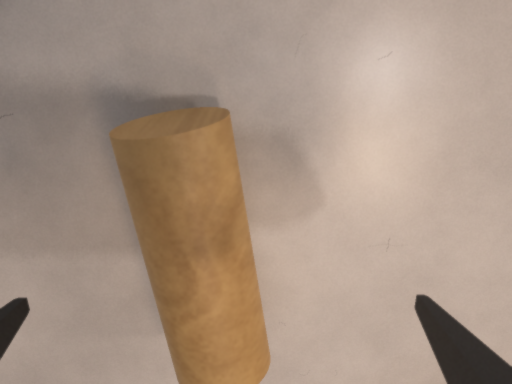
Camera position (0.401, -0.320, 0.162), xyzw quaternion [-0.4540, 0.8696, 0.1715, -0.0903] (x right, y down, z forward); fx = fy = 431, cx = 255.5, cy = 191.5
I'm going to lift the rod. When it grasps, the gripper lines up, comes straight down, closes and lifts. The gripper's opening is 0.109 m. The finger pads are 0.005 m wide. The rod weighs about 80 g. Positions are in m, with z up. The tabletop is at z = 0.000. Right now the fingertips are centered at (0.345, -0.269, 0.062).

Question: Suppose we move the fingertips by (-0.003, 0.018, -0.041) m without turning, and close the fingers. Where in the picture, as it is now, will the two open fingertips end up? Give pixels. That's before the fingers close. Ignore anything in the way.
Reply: (52, 265) and (338, 263)

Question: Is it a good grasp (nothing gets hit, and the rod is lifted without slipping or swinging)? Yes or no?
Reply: Yes

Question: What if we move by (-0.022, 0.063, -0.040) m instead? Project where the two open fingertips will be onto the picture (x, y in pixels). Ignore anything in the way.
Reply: (7, 352) and (269, 350)

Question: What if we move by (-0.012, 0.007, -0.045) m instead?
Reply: (94, 260) and (373, 258)

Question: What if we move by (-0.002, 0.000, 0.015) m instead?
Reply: (6, 346) and (440, 344)
